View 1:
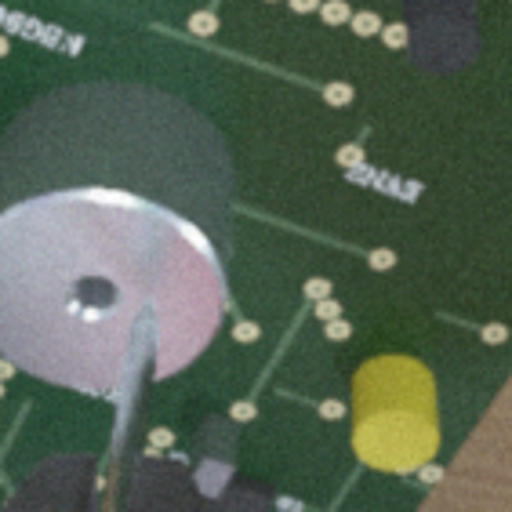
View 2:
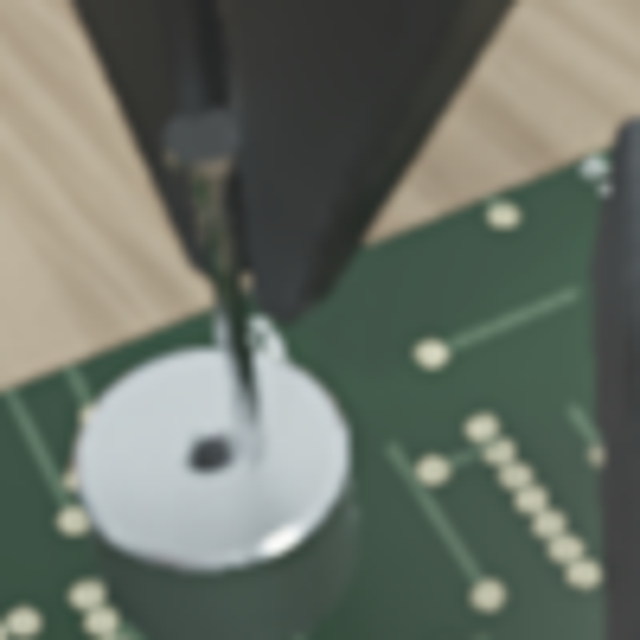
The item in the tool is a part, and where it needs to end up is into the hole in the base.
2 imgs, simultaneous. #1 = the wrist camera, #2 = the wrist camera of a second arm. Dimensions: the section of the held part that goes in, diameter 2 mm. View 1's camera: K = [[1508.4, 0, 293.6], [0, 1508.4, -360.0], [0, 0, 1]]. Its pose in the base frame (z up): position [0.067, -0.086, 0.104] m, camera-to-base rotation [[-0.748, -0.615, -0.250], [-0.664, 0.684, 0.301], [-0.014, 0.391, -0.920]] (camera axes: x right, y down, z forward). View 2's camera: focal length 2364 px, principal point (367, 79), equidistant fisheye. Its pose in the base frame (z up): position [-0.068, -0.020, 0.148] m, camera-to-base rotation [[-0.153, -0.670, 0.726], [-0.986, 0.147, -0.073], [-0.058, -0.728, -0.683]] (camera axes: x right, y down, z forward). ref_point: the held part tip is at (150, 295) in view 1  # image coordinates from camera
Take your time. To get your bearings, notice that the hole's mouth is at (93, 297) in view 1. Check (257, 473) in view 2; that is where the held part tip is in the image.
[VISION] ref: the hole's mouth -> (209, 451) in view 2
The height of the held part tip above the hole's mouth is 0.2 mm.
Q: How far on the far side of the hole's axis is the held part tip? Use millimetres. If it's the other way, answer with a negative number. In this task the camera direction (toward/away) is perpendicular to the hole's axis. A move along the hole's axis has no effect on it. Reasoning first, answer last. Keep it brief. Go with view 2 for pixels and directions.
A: View 2: tip at (257, 473), hole at (209, 451)
View 1: tip at (150, 295), hole at (93, 297)
Let g be the gap along the axis, d the offset away from view 2's camera, and s the offset to the right in view 2
s ≈ 2.8 mm
In view 2 it looks -1.9 mm out along the axis: 0.62 g + 0.78 d - 0.01 s = -1.9
In view 1 it looks -0.6 mm out along the axis: 0.73 g - 0.35 d - 0.59 s = -0.6
Solving: g = 0.2 mm, d = -2.6 mm
So: -2.6

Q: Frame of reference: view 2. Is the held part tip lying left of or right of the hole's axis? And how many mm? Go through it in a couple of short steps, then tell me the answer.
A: Tip at (257, 473), hole at (209, 451)
Gap along the axis ≈ 0.2 mm
Pushed straight in, it lands at (257, 475)
Its miss has a component of 44.0 px right
Scale that way ≈ 15.79 px/mm
Offset = 44.0 / 15.79 = 2.8 mm
So: Right, 2.8 mm
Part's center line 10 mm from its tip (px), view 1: (131, 427)
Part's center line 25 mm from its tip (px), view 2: (213, 195)
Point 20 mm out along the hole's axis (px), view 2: (171, 237)
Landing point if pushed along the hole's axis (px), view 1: (150, 293)

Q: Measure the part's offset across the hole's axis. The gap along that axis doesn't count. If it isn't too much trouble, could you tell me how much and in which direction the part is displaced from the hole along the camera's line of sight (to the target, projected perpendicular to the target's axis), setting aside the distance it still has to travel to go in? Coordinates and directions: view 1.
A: 1.0 mm toward the camera

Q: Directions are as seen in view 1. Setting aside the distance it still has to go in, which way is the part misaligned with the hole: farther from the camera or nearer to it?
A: Nearer
